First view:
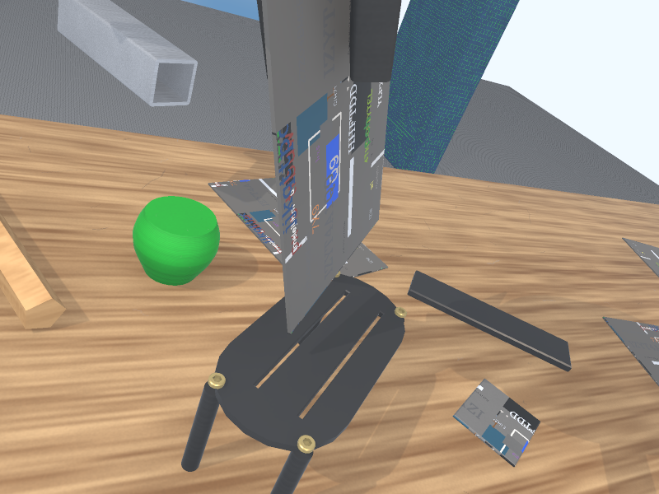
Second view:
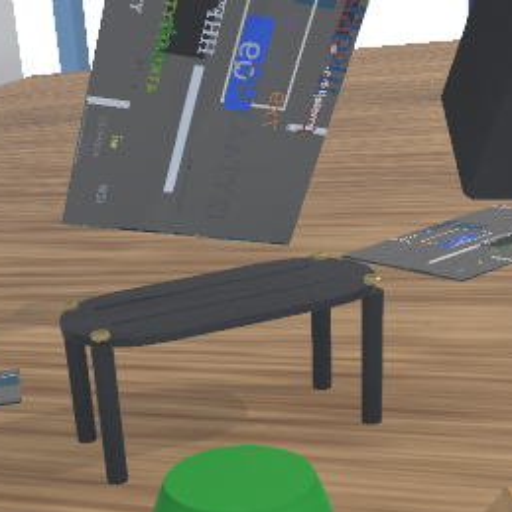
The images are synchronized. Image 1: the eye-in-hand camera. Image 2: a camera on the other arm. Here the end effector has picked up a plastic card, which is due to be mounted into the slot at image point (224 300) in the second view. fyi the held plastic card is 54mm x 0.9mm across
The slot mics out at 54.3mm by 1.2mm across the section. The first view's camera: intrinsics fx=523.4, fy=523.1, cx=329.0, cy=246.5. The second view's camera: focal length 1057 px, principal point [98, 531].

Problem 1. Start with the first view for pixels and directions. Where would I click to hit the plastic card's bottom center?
[338, 270]
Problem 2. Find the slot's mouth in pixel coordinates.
[308, 331]
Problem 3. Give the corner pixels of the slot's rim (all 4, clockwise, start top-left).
[344, 291], [347, 293], [260, 385], [256, 382]
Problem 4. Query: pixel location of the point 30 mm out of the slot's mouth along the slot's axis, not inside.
[343, 250]
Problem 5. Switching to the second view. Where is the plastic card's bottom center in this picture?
[179, 234]
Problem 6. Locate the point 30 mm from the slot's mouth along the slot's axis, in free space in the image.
[216, 164]
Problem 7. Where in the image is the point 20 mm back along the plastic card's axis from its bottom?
[203, 143]
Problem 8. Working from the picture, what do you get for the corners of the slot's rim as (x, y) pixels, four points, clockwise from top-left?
[115, 322], [327, 278], [329, 280], [116, 323]
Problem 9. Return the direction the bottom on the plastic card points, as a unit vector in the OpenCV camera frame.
[-0.20, 0.79, 0.58]
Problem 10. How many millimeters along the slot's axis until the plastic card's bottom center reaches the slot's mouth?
17.1 mm
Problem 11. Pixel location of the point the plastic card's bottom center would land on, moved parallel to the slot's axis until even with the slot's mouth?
[185, 310]
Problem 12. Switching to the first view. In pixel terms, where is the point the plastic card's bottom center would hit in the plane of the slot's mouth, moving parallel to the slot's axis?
[320, 313]
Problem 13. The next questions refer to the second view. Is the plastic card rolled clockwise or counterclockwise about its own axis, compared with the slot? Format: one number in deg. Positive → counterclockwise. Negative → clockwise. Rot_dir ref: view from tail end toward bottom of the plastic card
+1
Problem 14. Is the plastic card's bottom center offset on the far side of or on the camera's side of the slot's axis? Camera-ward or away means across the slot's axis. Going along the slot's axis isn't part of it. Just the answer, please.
camera's side
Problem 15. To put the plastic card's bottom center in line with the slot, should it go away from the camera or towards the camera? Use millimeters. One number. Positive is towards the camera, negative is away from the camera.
-4.9
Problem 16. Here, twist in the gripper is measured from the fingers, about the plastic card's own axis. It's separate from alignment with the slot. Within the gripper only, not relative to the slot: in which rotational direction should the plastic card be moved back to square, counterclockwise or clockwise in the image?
Counterclockwise
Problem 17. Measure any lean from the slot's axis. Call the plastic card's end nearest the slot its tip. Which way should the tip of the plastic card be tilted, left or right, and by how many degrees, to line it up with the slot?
Right, 19 degrees
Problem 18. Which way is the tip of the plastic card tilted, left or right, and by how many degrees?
Left, 19 degrees
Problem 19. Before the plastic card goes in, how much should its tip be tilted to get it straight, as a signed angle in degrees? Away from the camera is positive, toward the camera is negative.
-7°
